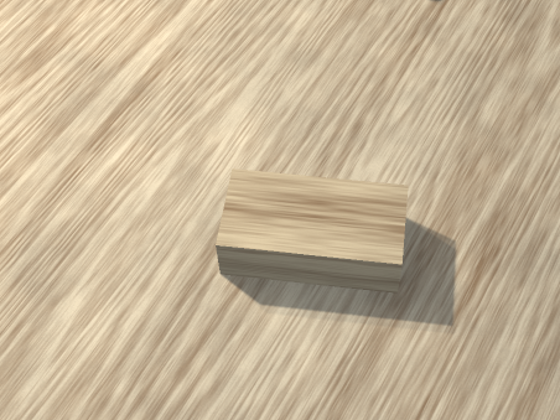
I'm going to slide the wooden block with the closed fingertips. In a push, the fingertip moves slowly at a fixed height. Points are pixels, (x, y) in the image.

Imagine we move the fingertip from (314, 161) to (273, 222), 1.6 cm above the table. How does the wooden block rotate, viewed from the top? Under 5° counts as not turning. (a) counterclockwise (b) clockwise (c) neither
a
